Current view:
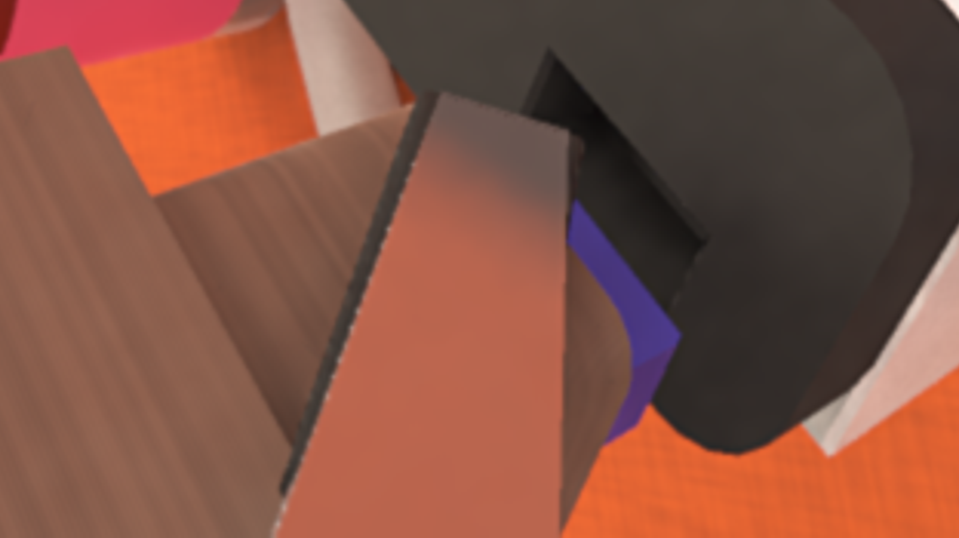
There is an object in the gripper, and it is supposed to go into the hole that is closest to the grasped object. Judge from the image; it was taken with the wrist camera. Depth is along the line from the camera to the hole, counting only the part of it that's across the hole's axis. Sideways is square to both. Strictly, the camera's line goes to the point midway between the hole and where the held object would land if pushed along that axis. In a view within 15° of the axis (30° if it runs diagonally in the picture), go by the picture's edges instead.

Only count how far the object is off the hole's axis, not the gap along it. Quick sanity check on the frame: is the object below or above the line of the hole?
Below
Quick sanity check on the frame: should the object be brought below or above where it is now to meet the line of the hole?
Above
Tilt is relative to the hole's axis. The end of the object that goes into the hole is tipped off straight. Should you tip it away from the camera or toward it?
away
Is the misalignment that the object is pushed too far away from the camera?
No
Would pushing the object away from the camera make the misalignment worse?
No
